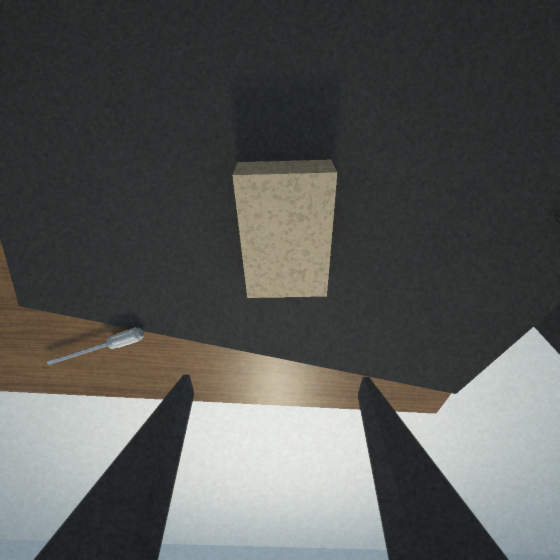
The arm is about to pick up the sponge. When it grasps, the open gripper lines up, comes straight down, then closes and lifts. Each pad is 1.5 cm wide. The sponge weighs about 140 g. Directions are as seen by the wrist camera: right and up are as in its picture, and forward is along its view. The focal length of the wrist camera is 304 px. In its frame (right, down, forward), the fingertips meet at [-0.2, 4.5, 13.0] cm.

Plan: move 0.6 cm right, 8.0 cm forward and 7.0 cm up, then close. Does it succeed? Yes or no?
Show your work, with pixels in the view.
Open fingertips: [234, 242] and [338, 243]
Their height above the table: 3.2 cm
Way in: clear.
Between the pads: nothing. They close 0.5 cm short of it.
Answer: No
